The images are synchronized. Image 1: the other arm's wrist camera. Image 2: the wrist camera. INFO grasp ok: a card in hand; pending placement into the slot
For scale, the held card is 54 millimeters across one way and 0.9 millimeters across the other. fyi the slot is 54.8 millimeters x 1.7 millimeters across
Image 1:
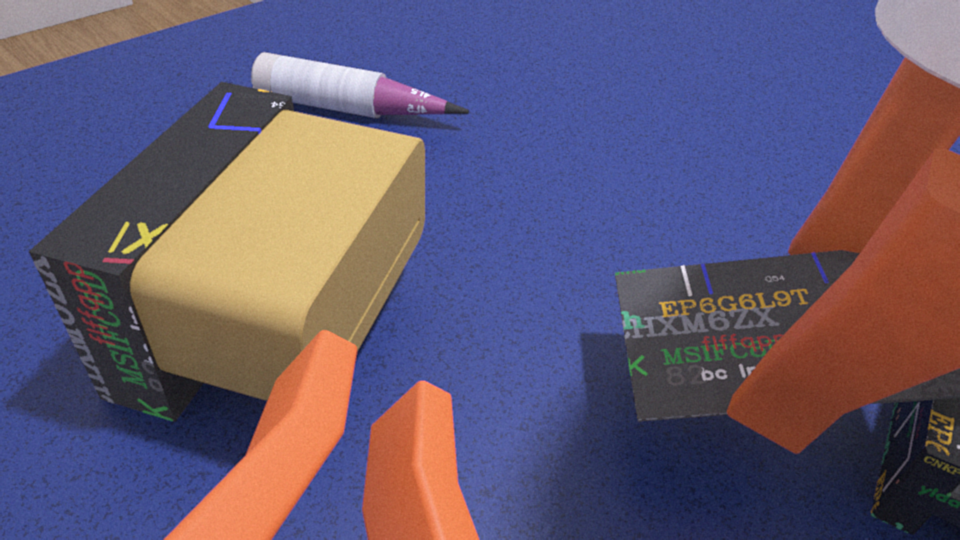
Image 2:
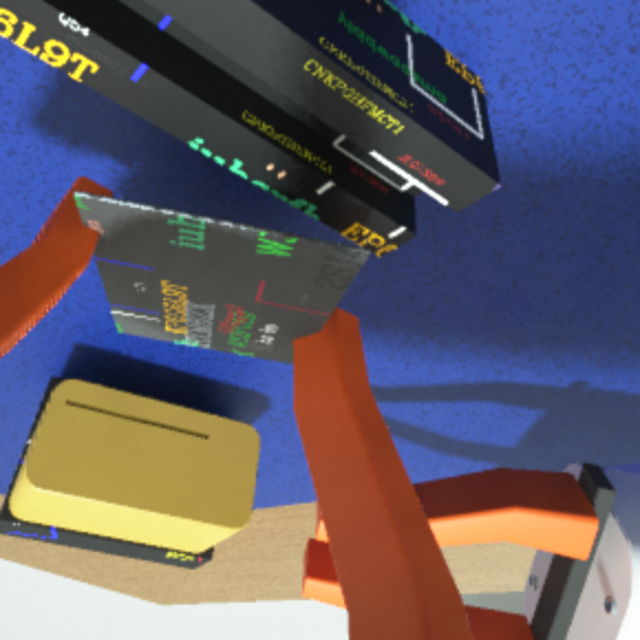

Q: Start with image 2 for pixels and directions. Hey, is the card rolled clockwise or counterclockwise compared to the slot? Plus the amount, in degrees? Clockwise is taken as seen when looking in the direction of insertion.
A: 0.0 deg

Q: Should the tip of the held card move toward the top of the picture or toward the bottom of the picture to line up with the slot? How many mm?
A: 1 mm up

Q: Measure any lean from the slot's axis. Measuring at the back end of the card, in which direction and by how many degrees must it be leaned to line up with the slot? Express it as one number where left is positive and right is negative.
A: -16.0°

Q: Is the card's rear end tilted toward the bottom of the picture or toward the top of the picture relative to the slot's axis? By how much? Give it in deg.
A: 10.7 deg down

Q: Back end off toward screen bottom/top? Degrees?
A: Toward screen bottom, 10.7°

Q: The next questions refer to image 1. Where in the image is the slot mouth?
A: x=387, y=274

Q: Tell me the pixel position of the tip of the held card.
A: x=625, y=339

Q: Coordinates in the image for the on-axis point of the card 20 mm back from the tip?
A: x=700, y=333

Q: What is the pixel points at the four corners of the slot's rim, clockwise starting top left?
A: x=418, y=218, x=418, y=222, x=349, y=342, x=349, y=337

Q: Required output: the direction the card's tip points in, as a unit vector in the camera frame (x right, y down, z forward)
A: [-0.99, 0.10, 0.13]

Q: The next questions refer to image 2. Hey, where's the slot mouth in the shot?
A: x=139, y=420

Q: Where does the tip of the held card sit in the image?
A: x=209, y=347

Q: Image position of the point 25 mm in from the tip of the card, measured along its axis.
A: x=212, y=322

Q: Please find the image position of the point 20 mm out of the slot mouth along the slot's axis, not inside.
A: x=154, y=401

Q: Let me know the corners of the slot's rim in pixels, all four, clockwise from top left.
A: x=68, y=399, x=207, y=434, x=206, y=438, x=67, y=404

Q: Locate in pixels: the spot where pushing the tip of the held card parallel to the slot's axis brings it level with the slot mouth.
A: x=146, y=424

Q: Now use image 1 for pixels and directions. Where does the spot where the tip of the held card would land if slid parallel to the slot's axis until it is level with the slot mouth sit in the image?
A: x=383, y=279
